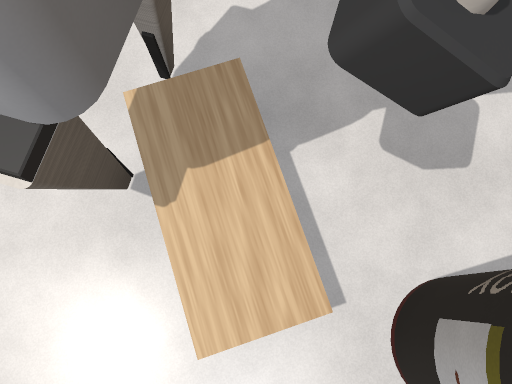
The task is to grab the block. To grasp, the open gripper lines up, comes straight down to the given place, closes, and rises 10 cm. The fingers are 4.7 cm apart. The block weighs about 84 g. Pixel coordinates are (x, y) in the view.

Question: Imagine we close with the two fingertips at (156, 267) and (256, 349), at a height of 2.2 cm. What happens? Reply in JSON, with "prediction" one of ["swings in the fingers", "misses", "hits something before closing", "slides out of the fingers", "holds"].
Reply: {"prediction": "slides out of the fingers"}
